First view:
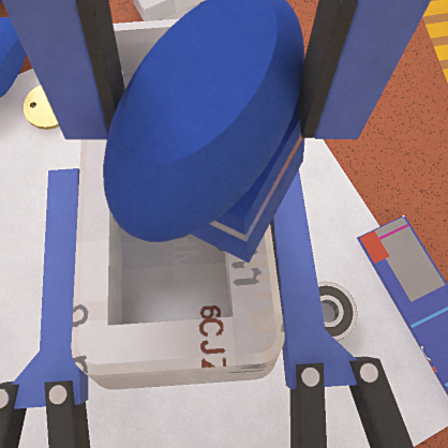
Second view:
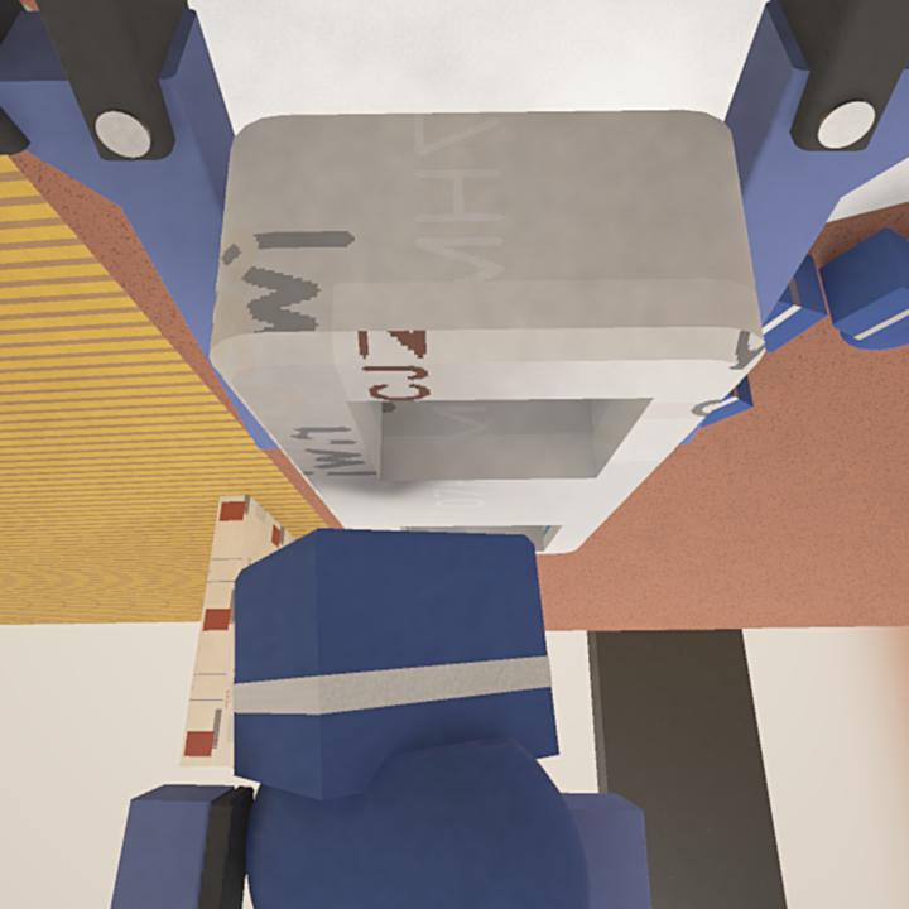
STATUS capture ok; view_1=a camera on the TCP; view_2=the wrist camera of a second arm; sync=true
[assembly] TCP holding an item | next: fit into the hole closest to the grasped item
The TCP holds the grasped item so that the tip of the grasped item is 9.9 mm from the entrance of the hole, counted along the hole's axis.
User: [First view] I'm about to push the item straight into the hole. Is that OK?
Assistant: Not yet. Swing the item's back end 4° right, pivoting on its tip. Roll it 33° counterclockwise, as seen from its back end. Move the item 15.3 mm left and 13.3 mm closer to the camera. Then push it straight in.
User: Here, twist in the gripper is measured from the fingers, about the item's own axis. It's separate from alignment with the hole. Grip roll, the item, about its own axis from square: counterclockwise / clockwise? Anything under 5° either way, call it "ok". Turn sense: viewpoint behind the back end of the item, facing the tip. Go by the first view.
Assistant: clockwise
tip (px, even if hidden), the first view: (223, 188)
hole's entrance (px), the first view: (168, 260)
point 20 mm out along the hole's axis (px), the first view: (160, 229)
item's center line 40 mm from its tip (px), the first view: (206, 92)
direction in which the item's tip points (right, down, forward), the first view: [0.11, 0.50, 0.86]
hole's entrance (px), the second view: (493, 446)
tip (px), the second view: (377, 552)
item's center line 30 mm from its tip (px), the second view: (391, 803)
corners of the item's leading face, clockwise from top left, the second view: (241, 569), (318, 527), (525, 534), (417, 569)
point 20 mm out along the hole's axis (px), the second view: (497, 623)
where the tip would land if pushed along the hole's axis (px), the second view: (379, 479)
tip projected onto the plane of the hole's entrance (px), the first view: (223, 205)
